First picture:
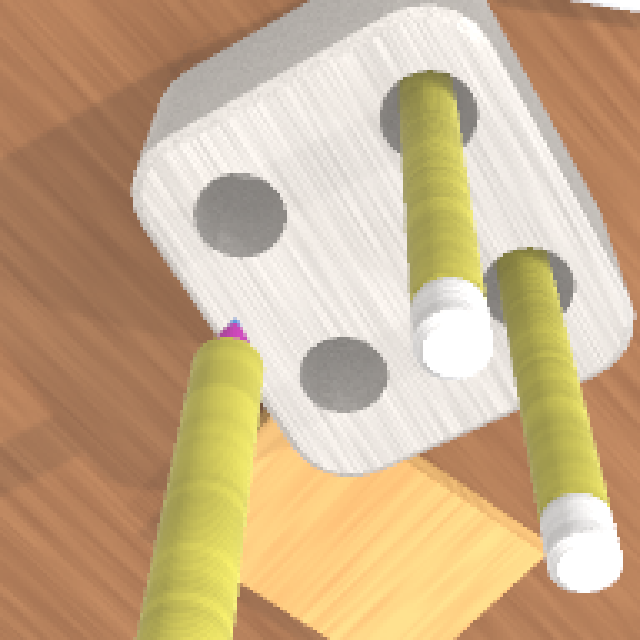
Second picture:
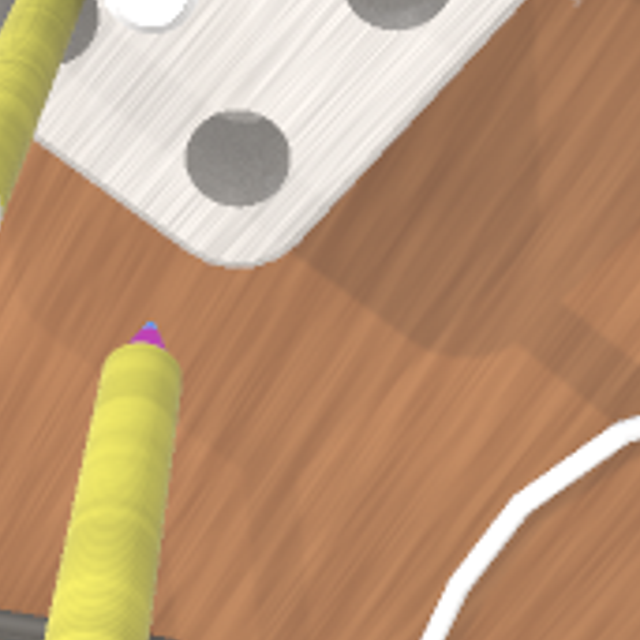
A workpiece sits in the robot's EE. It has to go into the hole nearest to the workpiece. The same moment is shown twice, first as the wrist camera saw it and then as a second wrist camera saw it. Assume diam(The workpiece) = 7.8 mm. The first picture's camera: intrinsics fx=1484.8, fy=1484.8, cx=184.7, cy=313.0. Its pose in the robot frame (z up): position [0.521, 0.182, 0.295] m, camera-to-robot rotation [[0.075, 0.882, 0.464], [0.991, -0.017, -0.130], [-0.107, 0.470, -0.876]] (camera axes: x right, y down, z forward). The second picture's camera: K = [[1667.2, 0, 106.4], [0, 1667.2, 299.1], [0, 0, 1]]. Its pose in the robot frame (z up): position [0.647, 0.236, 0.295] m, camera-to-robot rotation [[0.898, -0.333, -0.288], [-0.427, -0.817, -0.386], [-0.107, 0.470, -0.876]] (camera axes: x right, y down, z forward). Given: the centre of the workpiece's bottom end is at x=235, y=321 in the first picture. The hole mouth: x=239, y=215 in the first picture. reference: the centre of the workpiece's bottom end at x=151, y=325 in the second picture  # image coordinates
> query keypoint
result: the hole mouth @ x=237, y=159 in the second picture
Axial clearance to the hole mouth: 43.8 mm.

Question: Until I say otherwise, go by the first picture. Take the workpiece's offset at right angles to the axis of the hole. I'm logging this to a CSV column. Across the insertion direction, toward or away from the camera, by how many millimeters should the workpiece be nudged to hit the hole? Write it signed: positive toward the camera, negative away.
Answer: -7.0

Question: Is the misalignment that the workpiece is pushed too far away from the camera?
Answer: No
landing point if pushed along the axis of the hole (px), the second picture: x=180, y=156
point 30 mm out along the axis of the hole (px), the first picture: x=222, y=315
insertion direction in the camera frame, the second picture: [0.11, -0.47, 0.88]
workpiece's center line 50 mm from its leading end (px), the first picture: x=190, y=602
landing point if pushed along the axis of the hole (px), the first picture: x=259, y=173
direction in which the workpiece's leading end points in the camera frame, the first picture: [0.11, -0.47, 0.88]
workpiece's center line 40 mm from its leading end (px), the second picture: x=110, y=562

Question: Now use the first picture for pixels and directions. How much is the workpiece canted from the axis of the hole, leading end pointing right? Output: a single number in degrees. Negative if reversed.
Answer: 0.0

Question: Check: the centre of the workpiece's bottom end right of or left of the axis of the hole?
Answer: right
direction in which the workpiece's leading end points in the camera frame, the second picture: [0.11, -0.47, 0.88]

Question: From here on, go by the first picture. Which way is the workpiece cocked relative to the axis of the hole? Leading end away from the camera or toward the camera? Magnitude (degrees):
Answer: 0.0°

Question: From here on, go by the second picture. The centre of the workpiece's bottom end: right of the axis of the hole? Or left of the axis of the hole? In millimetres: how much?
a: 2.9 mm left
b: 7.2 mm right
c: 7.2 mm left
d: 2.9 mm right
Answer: c
